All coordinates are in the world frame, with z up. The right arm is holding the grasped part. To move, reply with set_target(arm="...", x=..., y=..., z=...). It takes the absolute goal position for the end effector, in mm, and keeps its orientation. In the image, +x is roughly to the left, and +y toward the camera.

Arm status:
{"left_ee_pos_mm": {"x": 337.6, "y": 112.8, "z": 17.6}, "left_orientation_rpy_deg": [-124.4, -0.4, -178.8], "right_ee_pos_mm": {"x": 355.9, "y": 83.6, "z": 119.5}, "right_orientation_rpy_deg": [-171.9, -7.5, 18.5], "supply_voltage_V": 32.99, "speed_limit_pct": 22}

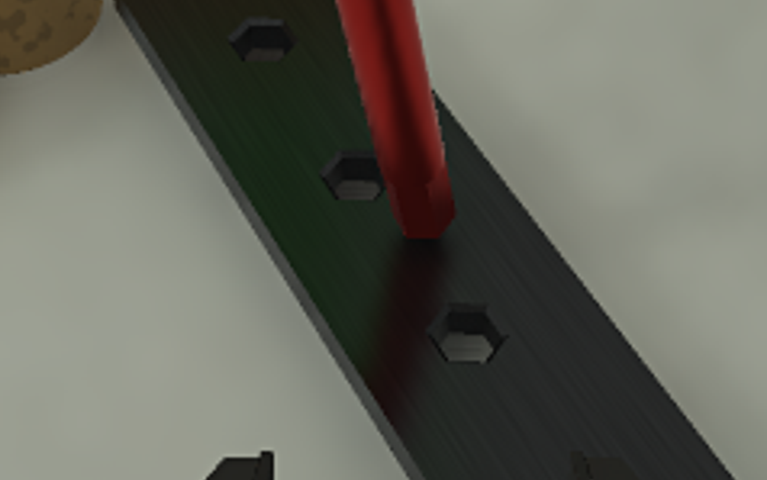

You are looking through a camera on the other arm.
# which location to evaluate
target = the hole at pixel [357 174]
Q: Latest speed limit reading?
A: 22%
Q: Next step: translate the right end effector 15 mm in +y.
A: set_target(arm="right", x=355.9, y=98.6, z=119.5)
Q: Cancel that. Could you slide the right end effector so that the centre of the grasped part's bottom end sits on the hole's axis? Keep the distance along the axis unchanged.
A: set_target(arm="right", x=363.5, y=75.7, z=119.5)
